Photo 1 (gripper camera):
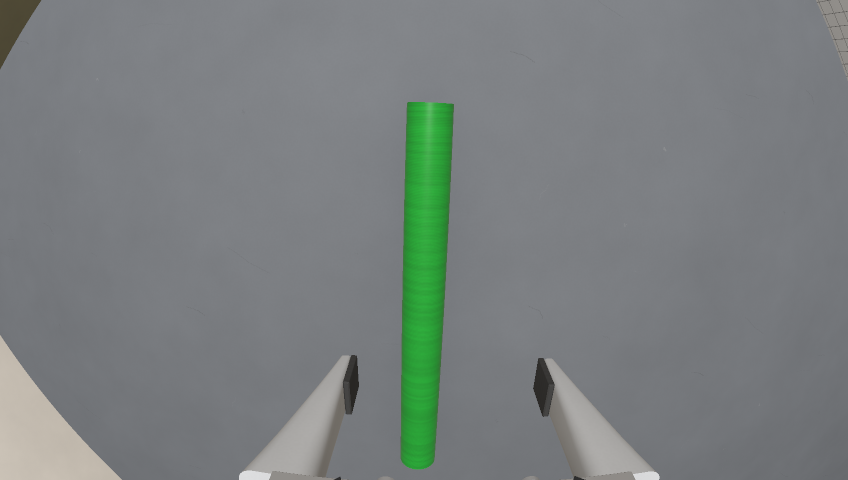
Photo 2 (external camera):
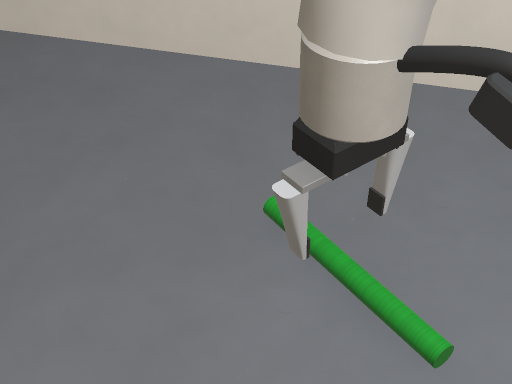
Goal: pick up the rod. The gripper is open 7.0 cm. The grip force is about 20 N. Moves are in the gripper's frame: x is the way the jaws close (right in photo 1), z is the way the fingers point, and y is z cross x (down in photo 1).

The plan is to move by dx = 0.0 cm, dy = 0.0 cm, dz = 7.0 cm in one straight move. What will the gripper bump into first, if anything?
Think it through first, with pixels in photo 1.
Path of the gripper's tip: (447, 373) to (443, 300)
Height above the table: 5.8 cm to -1.2 cm
After 5.9 cm, a finger hits the table at (516, 297).
Answer: The table
